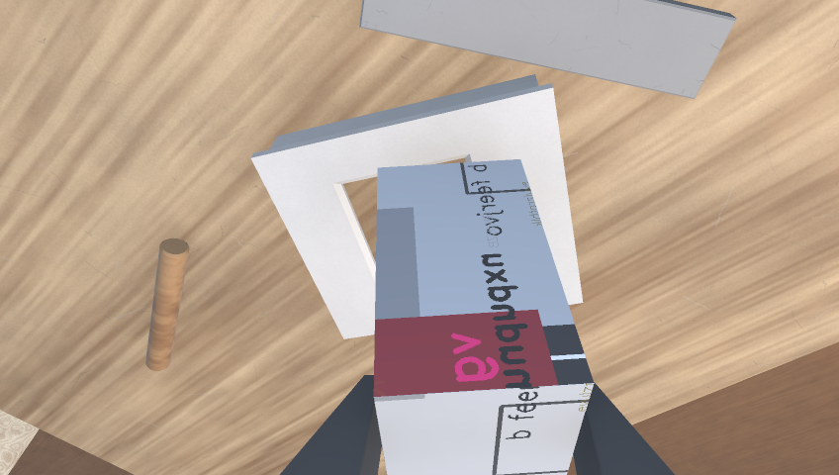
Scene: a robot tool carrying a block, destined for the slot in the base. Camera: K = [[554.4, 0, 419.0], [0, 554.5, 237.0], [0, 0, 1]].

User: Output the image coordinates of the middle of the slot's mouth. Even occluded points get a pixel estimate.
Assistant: (418,225)
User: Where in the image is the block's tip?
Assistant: (449,218)
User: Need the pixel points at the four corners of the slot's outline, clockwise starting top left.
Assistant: (340,186), (465,160), (490,260), (379,280)
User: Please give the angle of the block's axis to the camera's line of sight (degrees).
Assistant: 40.1°
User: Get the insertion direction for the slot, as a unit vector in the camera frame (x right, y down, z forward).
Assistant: [0.06, -0.60, 0.79]
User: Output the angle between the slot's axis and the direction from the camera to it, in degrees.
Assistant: 36.2°
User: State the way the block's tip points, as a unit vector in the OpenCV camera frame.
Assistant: [-0.05, -0.66, 0.75]
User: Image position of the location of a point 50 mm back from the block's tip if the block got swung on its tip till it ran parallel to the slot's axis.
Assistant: (446,336)
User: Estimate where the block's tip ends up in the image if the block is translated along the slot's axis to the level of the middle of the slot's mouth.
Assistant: (449,196)
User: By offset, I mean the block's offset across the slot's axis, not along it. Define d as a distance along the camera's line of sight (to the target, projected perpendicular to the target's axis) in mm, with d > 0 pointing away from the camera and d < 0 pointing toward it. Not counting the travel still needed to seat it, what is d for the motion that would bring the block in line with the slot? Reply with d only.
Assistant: 12.9
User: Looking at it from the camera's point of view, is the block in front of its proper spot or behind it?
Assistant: front
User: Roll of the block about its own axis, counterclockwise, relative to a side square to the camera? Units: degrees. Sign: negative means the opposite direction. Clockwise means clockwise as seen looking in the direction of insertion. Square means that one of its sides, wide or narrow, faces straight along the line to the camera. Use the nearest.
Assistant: -5.8
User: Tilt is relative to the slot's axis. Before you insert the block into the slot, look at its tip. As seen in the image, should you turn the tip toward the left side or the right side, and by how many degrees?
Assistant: The right side, 6.0 degrees
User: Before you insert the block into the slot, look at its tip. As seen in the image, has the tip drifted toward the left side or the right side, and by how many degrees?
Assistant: The left side, 6.0 degrees
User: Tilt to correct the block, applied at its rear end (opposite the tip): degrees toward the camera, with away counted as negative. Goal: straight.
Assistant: 4.2°
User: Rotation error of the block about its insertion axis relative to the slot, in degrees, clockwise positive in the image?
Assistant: +13.3
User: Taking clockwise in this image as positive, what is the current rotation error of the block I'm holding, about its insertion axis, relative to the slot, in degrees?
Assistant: +13.3°
